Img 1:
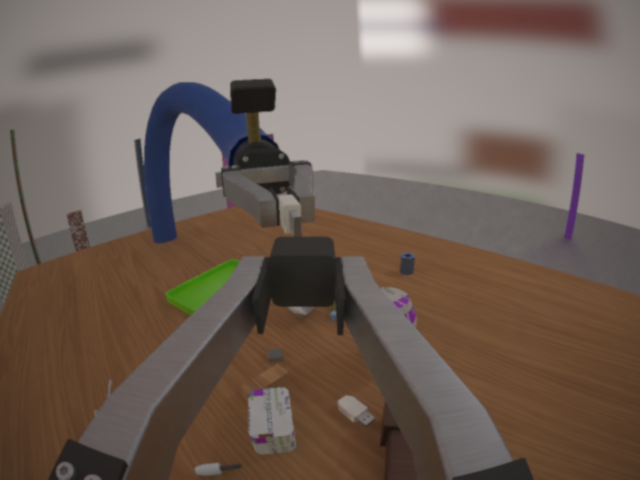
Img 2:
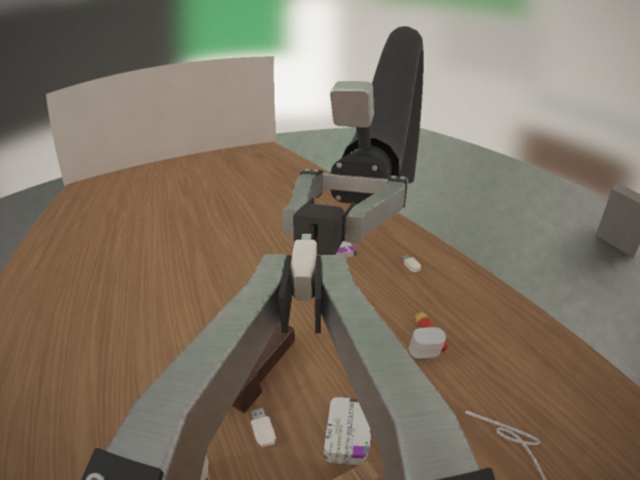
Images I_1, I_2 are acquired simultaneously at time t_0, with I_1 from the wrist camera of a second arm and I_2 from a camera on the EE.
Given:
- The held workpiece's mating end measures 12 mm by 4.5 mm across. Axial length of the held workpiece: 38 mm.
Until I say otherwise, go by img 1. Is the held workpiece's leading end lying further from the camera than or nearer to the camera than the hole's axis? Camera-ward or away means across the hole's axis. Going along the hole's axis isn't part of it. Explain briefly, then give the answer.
Img 1: leading end at (297, 227), hole at (304, 257)
Img 2: leading end at (306, 244), hole at (313, 233)
Let g be the gap along the axis, d the offset away from img 1's camera, and s the offset to the right in img 1
s ≈ -5.3 mm
In img 1 it looks 15.6 mm out along the axis: 0.49 g - 0.87 d - 0.03 s = 15.6
In img 2 it looks 6.2 mm out along the axis: 0.5 g + 0.62 d + 0.6 s = 6.2
Solving: g = 24.0 mm, d = -4.2 mm
Answer: nearer
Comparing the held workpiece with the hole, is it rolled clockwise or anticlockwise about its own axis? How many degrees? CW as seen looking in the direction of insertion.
0°
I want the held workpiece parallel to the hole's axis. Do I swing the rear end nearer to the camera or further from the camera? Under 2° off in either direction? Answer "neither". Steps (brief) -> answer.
Leading end at (297, 227)
30 mm back along its center line: (286, 209)
If it were straight, that would be at (301, 207)
The difference has a component of 2.9 px further from the camera
At about 1.52 px/mm, that's 2.9 / 1.52 = 1.9 mm
Its rear end leans asin(1.9 / 30) = 4° that way, so its leading end points nearer to the camera
Answer: nearer
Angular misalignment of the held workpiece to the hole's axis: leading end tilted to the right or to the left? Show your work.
Leading end at (297, 227)
30 mm back along its center line: (286, 209)
If it were straight, that would be at (301, 207)
The difference has a component of 14.0 px to the left
At about 1.62 px/mm, that's 14.0 / 1.62 = 8.6 mm
Its rear end leans asin(8.6 / 30) = 17° that way, so its leading end points to the right
Answer: right
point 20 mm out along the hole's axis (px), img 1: (306, 238)
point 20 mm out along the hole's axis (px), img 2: (301, 248)
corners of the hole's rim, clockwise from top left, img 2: (309, 223), (317, 224), (317, 244), (309, 243)
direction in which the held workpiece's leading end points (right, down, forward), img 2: [0.01, -0.44, 0.90]
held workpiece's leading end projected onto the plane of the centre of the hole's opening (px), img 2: (321, 227)
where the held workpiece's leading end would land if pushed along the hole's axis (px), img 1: (294, 248)
